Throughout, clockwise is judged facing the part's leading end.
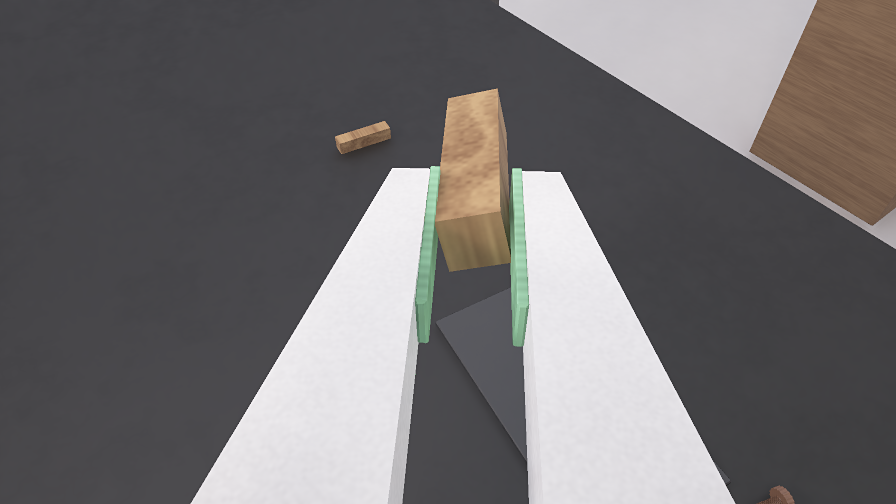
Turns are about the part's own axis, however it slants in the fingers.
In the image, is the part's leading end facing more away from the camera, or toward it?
away
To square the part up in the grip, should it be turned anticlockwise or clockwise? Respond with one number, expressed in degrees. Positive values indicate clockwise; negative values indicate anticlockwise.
-13
